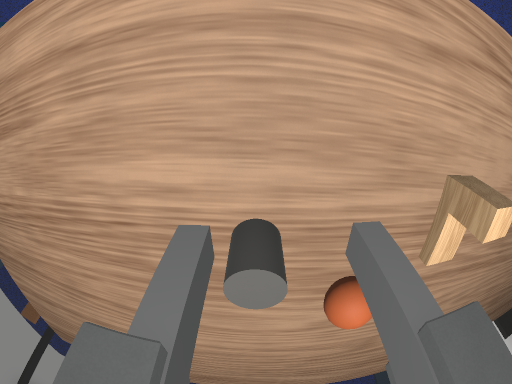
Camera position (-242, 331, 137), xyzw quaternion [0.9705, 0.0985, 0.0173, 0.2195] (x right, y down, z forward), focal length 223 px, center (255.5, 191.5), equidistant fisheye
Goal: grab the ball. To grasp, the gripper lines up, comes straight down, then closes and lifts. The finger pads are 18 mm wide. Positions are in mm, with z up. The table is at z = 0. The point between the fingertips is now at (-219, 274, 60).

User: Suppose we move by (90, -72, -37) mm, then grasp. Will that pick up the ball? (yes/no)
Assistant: yes

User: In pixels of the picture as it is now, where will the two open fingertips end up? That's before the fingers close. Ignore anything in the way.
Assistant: (321, 295) and (384, 286)

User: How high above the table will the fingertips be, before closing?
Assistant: 23 mm

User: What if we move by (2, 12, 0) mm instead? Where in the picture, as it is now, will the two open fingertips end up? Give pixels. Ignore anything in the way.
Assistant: (220, 220) and (363, 217)

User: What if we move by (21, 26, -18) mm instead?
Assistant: (269, 181) and (386, 181)

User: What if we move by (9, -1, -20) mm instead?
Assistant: (236, 222) and (349, 220)
